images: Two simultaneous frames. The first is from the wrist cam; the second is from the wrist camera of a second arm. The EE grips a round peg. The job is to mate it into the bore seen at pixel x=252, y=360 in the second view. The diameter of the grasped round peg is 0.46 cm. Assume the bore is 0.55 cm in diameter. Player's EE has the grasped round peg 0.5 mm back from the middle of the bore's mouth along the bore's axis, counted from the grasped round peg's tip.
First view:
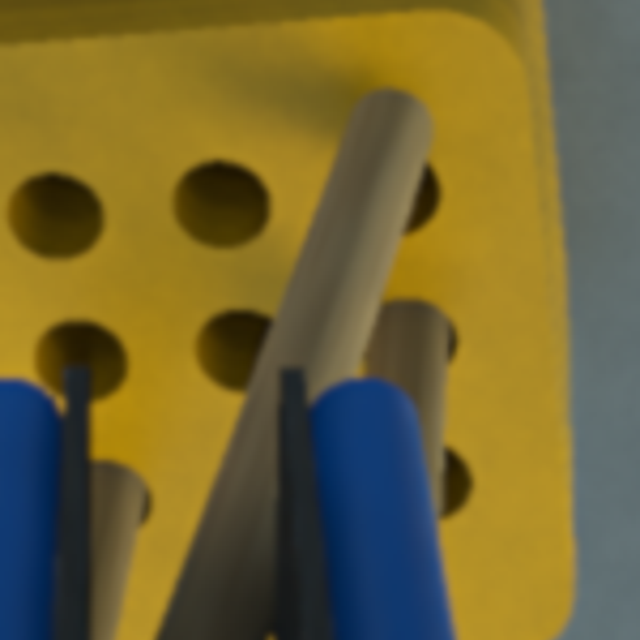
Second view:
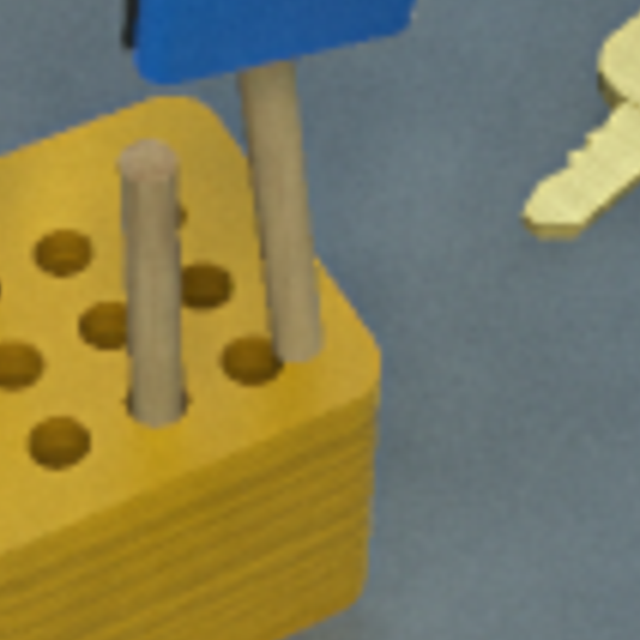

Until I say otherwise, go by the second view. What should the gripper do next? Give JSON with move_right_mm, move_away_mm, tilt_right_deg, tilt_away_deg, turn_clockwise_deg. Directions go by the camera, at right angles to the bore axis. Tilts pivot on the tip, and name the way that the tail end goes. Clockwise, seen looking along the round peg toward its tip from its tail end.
{"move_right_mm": -3.9, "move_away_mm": -1.6, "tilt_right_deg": 6, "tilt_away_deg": -6, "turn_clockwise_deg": 0}
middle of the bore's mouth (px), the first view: x=390, y=192
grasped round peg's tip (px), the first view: x=392, y=126
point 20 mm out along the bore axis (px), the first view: x=373, y=385
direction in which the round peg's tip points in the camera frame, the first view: [0.24, -0.50, 0.83]
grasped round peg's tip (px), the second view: x=297, y=343
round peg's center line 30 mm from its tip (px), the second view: x=268, y=89
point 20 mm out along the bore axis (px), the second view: x=253, y=214
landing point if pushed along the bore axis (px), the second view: x=297, y=346
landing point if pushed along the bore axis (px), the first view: x=392, y=122
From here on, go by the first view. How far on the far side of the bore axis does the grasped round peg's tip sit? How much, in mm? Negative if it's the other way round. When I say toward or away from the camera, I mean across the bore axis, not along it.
-4
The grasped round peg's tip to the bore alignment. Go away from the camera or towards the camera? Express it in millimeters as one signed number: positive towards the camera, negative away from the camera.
-4
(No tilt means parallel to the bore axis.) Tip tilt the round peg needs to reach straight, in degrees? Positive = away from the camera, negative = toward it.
+3.5°
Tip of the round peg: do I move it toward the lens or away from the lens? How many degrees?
Away from the lens, 3.5°
